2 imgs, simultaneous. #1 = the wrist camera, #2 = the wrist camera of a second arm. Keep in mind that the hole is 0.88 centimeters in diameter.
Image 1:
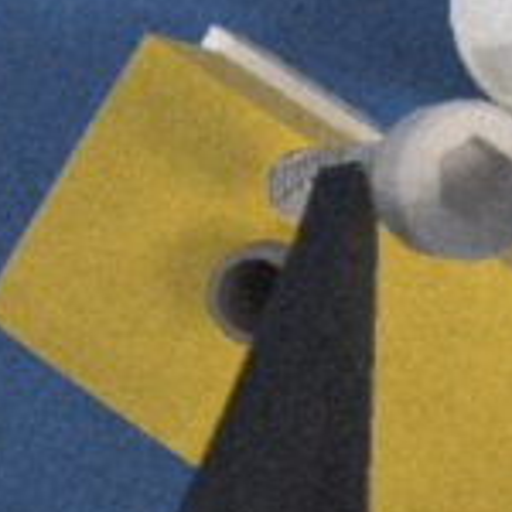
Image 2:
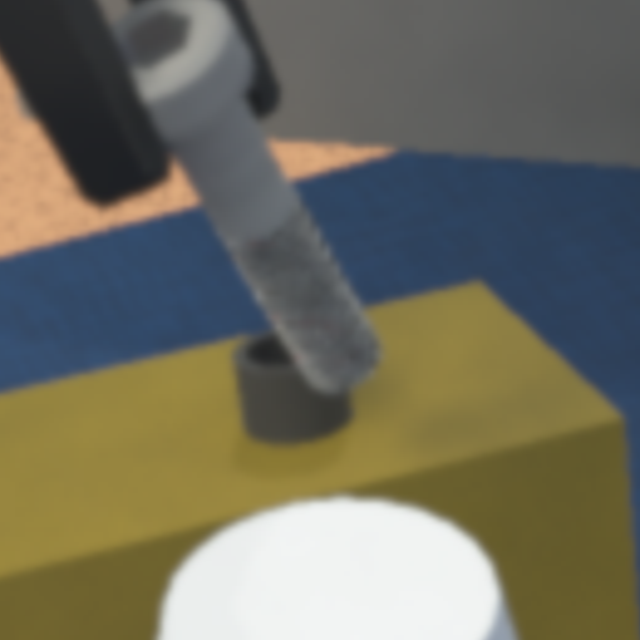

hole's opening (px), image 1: (255, 296)
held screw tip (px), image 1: (298, 185)
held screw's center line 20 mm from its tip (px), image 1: (366, 183)
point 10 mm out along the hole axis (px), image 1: (235, 309)
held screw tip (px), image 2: (344, 361)
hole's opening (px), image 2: (288, 348)
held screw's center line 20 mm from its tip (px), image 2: (264, 224)
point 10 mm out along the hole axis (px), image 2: (274, 256)
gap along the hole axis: 0.003 m
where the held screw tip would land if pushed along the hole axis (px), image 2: (349, 393)
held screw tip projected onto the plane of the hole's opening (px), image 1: (304, 184)

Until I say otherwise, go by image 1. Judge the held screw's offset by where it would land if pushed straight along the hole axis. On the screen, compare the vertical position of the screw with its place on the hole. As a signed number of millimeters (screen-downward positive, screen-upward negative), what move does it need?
+13 mm

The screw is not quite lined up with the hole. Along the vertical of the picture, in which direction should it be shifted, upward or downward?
Downward

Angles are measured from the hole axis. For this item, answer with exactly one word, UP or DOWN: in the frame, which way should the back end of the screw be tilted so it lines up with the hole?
DOWN

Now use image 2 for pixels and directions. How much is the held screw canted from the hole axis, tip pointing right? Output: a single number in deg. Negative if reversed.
+16
